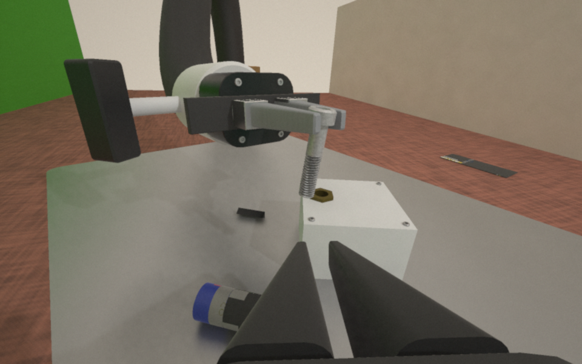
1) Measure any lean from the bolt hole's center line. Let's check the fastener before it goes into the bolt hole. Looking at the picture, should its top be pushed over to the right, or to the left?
Left
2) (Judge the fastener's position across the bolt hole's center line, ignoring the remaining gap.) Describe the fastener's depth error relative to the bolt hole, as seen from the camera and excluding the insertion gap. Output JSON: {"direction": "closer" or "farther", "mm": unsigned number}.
{"direction": "closer", "mm": 39.7}
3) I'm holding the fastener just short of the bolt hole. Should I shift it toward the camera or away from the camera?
I should shift it away from the camera.
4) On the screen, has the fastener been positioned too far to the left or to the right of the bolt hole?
It has been positioned too far to the left.
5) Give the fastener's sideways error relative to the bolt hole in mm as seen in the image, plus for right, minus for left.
-10.5 mm
